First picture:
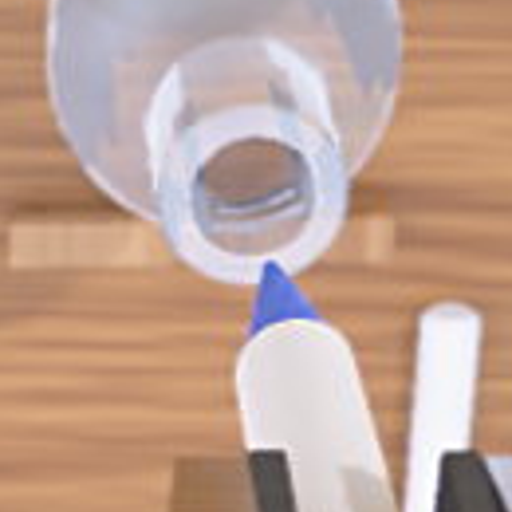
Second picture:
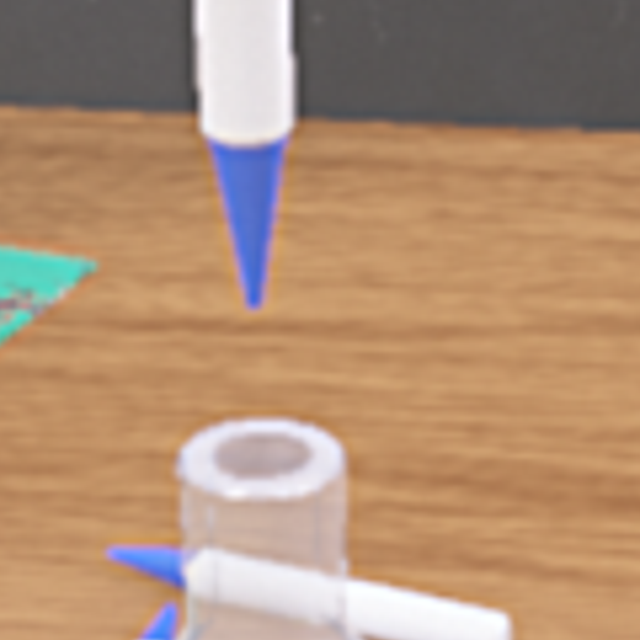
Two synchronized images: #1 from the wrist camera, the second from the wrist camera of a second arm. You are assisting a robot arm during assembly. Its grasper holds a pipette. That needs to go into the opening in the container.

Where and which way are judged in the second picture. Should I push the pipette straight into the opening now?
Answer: Yes. It's lined up and straight, so push it straight in.
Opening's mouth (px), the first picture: [253, 197]
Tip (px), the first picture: [270, 268]
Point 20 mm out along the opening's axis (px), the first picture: [274, 297]
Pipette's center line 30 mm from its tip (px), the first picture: [314, 458]
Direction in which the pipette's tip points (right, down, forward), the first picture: [-0.01, -0.55, 0.84]
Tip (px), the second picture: [254, 306]
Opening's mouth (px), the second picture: [261, 455]
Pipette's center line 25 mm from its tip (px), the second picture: [244, 50]
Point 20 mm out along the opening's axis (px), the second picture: [254, 267]
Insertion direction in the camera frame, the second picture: [0.02, 0.86, 0.52]
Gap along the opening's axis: 16.4 mm
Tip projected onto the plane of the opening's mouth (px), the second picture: [260, 459]
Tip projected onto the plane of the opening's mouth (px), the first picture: [253, 188]
